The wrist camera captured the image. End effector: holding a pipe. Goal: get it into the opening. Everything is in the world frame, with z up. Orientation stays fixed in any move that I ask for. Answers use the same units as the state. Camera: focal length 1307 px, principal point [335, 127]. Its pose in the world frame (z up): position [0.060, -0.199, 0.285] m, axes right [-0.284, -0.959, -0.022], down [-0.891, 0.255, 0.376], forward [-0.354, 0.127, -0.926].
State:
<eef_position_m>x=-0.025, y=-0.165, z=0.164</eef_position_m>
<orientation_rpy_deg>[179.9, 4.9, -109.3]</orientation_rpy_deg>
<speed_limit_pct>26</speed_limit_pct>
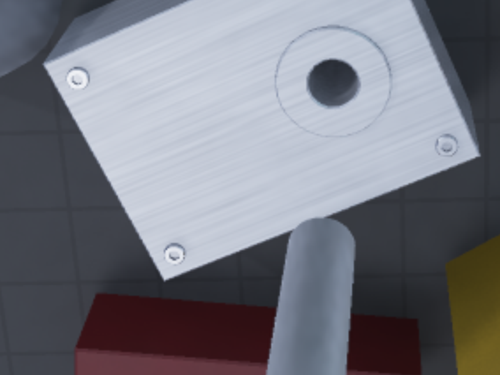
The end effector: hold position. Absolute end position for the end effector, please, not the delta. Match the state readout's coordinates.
x=-0.025, y=-0.165, z=0.164

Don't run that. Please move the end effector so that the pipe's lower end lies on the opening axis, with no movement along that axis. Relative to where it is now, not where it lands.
x=-0.003, y=0.001, z=0.000
